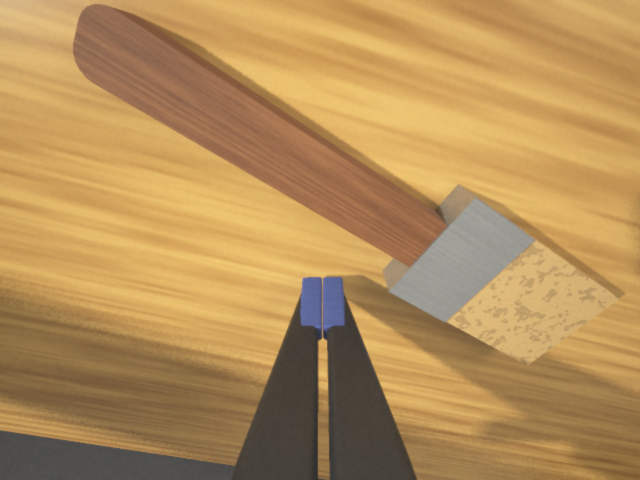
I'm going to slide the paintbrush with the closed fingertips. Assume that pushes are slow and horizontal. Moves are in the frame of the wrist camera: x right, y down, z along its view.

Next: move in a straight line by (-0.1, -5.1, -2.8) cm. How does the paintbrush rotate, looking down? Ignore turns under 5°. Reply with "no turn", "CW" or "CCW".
CW

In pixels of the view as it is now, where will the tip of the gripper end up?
(319, 111)
